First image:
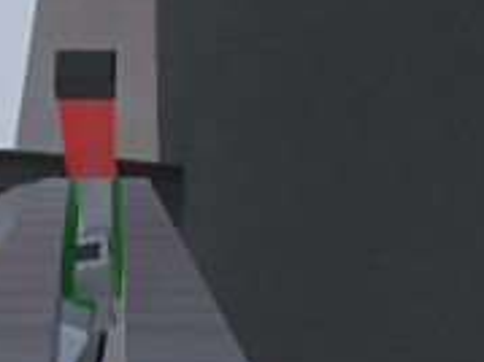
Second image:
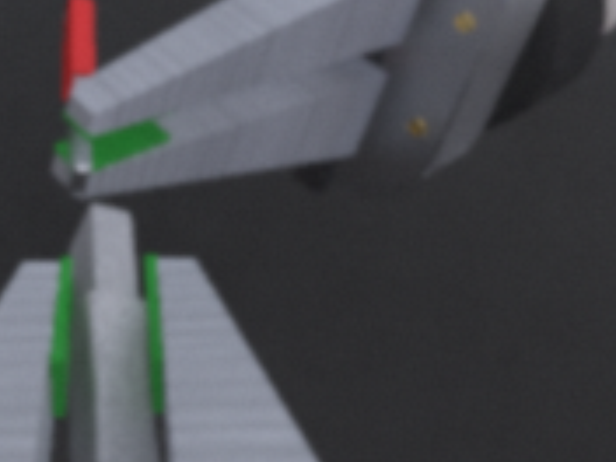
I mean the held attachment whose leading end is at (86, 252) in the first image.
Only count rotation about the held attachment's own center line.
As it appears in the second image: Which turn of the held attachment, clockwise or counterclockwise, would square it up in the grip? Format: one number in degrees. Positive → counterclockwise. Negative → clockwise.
23.1
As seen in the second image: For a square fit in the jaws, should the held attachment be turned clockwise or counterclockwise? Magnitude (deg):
23.1° counterclockwise
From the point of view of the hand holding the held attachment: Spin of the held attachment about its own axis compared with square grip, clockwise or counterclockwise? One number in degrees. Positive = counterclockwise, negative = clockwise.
-23.1
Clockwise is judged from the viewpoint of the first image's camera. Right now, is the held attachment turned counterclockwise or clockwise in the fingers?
counterclockwise
